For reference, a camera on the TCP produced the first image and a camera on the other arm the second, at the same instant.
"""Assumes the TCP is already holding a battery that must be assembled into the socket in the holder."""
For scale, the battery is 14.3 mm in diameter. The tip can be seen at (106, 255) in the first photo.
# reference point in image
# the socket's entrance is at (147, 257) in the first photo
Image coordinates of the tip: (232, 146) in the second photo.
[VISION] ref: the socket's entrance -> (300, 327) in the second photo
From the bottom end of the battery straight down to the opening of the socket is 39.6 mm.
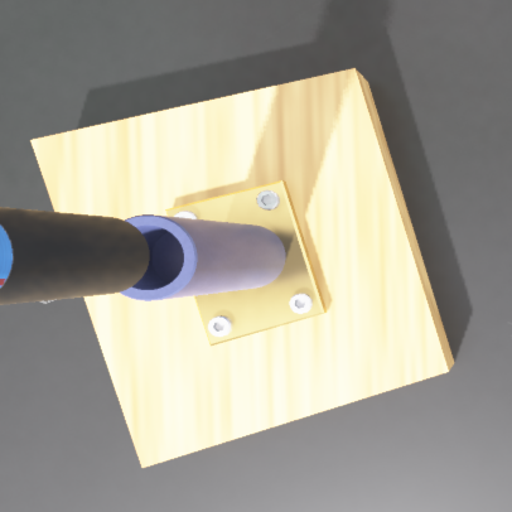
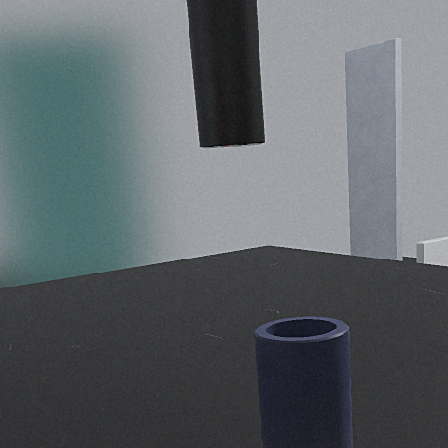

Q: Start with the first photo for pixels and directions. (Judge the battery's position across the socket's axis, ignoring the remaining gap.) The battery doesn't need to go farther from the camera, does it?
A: Yes, it does.
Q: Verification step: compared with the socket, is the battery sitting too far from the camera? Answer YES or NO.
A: NO
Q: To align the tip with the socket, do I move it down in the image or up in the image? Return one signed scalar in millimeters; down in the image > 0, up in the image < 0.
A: 0.6
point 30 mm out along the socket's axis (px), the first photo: (53, 258)
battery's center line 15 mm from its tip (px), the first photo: (43, 255)
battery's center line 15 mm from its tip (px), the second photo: (226, 71)
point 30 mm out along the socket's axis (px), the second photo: (293, 188)
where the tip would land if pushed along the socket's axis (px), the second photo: (245, 323)
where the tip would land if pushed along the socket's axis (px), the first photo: (215, 254)
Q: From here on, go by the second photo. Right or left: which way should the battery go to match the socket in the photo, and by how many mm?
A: Right, 12.4 mm
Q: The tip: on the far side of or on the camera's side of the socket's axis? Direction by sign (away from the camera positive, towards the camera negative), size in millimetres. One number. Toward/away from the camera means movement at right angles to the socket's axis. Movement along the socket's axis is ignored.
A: 7.7
